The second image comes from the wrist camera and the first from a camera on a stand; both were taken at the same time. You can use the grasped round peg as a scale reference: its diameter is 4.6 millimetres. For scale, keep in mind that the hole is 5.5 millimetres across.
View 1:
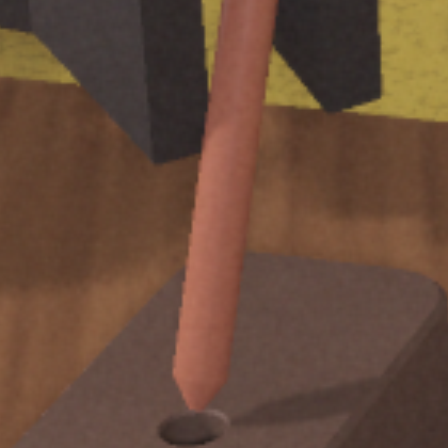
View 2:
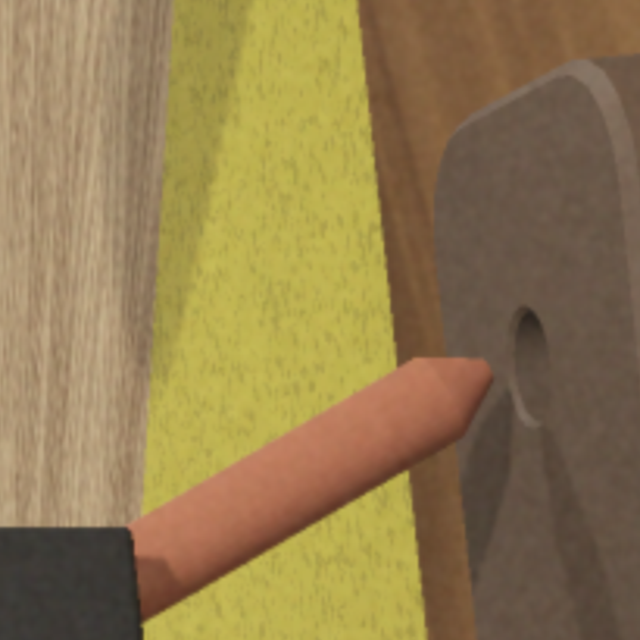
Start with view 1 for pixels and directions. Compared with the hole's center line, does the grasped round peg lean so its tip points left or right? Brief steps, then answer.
Tip at (196, 409)
30 mm back along its center line: (242, 56)
If it were straight, that would be at (152, 88)
The difference has a component of 95.6 px right
At about 12.31 px/mm, that's 95.6 / 12.31 = 7.8 mm
Its tail end leans asin(7.8 / 30) = 15° that way, so its tip points left
=> Left
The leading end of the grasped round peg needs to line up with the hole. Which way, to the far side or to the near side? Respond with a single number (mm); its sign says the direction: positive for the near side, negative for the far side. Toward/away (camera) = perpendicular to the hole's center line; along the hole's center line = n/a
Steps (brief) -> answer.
View 1: tip at (196, 409), hole at (193, 427)
View 2: tip at (487, 369), hole at (528, 367)
Let g be the gap along the axis, d the offset away from view 1's camera, and s the offset to the right in view 1
s ≈ 0.4 mm
In view 1 it looks 1.5 mm out along the axis: 0.86 g + 0.51 d = 1.5
In view 2 it looks -0.1 mm across the axis (down is positive): 0.84 d + 0.54 s = -0.1
Solving: g = 2.0 mm, d = -0.4 mm
=> -0.4
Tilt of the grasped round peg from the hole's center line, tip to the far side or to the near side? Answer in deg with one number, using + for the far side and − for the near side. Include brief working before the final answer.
If it were straight, the grasped round peg would be seen about 60° from end-on
It's seen about 79° from end-on
Its tail end leans 79 - 60 = 19° to the far side, so its tip points to the near side
=> -19
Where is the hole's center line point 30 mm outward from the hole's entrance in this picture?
(149, 108)
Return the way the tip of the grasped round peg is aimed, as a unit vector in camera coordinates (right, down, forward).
[-0.14, 0.99, 0.07]
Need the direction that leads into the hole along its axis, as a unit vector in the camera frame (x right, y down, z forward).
[0.06, 0.91, 0.42]
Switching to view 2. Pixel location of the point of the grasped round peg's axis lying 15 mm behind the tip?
(227, 520)
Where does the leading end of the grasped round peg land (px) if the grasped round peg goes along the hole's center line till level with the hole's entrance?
(524, 365)
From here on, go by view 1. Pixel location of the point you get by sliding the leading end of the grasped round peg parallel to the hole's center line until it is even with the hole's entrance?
(198, 428)
